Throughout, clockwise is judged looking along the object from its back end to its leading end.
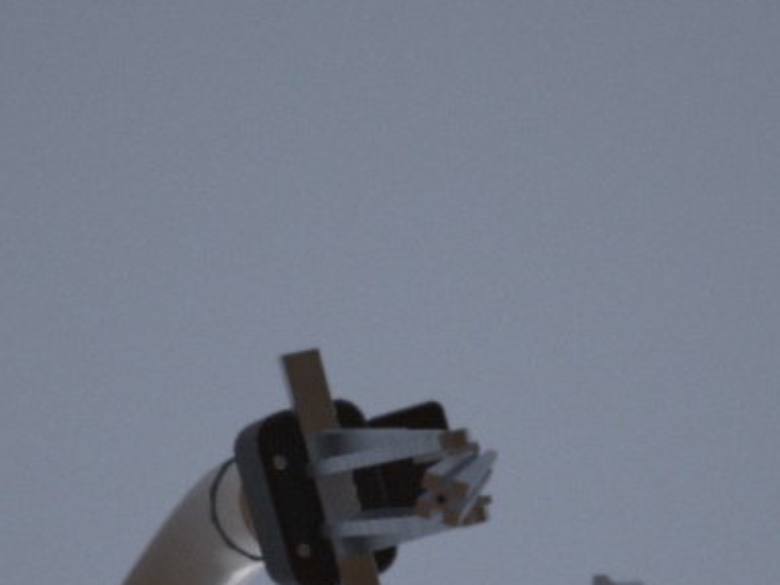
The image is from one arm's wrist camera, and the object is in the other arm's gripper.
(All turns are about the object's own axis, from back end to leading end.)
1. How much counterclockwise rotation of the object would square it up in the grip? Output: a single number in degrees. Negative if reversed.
-30
